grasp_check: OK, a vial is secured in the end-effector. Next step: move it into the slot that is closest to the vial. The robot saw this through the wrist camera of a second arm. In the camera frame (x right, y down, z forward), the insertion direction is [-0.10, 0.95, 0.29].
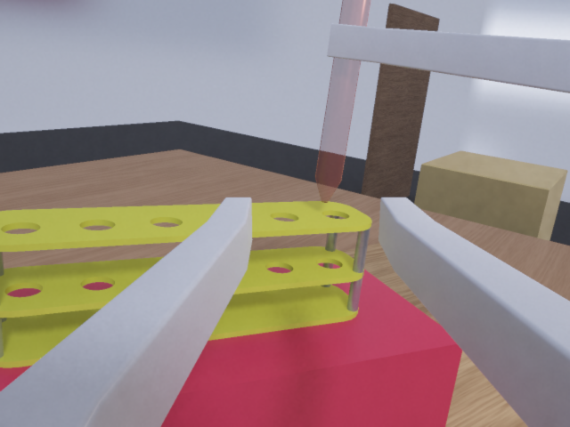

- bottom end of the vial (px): (324, 202)
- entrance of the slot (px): (335, 214)
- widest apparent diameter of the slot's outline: 28 px
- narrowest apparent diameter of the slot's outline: 8 px
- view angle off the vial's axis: 80°
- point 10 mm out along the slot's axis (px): (338, 192)
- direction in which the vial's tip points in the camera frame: [-0.14, 0.97, 0.21]
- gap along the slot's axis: 6.0 mm
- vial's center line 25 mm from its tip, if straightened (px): (331, 144)
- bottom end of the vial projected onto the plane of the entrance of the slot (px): (322, 215)
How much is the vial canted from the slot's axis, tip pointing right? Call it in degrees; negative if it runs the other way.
-2
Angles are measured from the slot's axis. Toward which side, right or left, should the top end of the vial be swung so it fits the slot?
left
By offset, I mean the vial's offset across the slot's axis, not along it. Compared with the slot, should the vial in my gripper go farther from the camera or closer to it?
It should go farther from the camera.
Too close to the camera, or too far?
Too close.
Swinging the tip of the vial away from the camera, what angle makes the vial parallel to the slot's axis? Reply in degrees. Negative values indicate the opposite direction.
5
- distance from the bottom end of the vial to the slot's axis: 6.5 mm
